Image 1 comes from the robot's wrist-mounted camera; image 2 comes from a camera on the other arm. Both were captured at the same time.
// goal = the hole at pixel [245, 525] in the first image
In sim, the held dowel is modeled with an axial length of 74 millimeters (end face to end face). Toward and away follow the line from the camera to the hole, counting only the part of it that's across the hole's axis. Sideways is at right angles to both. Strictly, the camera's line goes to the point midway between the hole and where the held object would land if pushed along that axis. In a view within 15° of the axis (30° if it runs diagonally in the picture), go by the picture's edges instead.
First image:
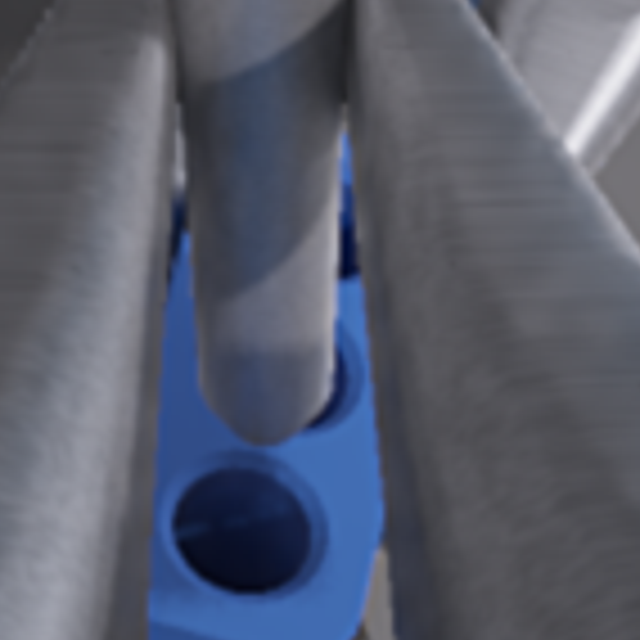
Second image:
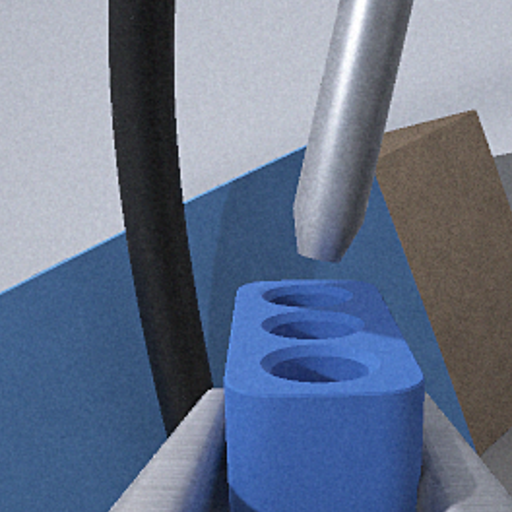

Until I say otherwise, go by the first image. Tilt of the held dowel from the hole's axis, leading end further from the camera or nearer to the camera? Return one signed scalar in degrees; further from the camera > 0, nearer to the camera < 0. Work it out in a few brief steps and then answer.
Leading end at [266, 413]
50 mm back along its center line: [261, 78]
If it were straight, that would be at [424, 90]
The difference has a component of 50.2 px nearer to the camera
At about 11.11 px/mm, that's 50.2 / 11.11 = 4.5 mm
Its tail end leans asin(4.5 / 50) = 5° that way, so its leading end points further from the camera
Answer: 5

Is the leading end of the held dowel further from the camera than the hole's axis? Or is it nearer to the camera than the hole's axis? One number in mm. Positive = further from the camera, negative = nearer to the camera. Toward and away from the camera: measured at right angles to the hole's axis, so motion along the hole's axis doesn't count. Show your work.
The first image: leading end at [266, 413], hole at [245, 525]
The second image: leading end at [318, 257], hole at [307, 295]
Let g be the gap along the axis, d the offset away from the first image's camera, and s the offset to the right in the first image
s ≈ -3.0 mm
In the first image it looks 9.9 mm out along the axis: 0.45 g + 0.89 d + 0.02 s = 9.9
In the second image it looks 6.2 mm out along the axis: 0.97 g - 0.24 d + 0.04 s = 6.2
Solving: g = 8.3 mm, d = 7.0 mm
Answer: 7.0

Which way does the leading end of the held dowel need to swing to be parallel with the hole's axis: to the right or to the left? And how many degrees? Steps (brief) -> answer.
Leading end at [266, 413]
50 mm back along its center line: [261, 78]
If it were straight, that would be at [424, 90]
The difference has a component of 150.2 px to the left
At about 14.43 px/mm, that's 150.2 / 14.43 = 10.4 mm
Its tail end leans asin(10.4 / 50) = 12° that way, so its leading end points to the right
Answer: Left, 12 deg

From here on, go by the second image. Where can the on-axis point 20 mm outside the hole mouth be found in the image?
[306, 179]

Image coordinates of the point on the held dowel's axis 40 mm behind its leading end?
[373, 14]

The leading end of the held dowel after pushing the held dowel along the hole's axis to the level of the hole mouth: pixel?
[319, 306]

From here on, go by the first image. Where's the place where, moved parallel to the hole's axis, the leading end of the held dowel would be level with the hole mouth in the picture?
[246, 451]
